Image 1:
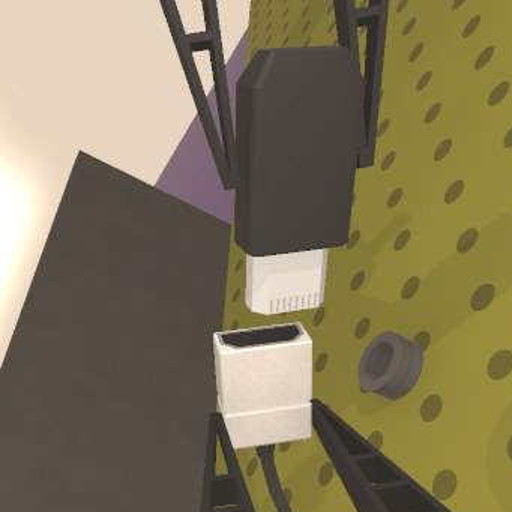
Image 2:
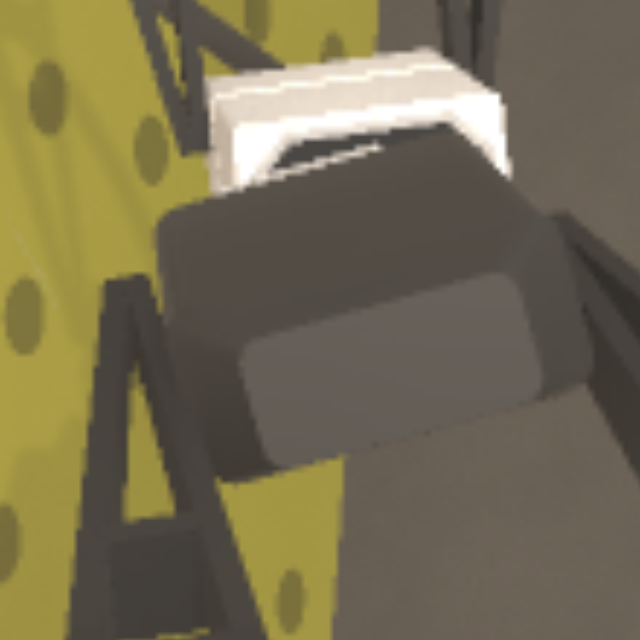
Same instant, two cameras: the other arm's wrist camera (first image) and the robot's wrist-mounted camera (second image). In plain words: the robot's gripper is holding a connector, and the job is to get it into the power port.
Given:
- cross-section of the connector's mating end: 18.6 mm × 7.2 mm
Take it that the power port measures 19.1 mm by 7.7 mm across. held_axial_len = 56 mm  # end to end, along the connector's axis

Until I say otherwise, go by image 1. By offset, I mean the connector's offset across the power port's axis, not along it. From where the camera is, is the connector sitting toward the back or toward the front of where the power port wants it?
back
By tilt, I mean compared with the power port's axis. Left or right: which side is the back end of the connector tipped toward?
Right
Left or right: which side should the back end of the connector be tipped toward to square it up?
Left
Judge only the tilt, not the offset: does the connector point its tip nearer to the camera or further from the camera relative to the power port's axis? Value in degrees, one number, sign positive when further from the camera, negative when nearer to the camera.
+1.1
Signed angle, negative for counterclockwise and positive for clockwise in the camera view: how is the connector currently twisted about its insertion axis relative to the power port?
-8.9°
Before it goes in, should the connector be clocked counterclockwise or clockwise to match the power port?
clockwise
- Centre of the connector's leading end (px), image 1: [286, 305]
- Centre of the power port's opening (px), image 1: [261, 336]
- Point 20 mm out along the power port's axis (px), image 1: [259, 259]
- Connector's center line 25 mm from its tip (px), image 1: [293, 203]
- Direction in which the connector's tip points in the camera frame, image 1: [0.02, 0.86, 0.51]
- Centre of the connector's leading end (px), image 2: [310, 207]
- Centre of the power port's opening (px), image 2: [373, 177]
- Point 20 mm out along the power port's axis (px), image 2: [418, 225]
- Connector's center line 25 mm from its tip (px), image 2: [339, 268]
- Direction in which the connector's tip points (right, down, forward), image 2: [0.02, -0.11, 0.99]
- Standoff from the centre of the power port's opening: 7 mm
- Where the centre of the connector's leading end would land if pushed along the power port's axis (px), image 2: [297, 190]
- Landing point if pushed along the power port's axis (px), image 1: [287, 332]
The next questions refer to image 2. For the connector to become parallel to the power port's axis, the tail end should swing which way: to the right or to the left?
Right
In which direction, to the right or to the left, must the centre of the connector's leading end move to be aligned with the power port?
Right
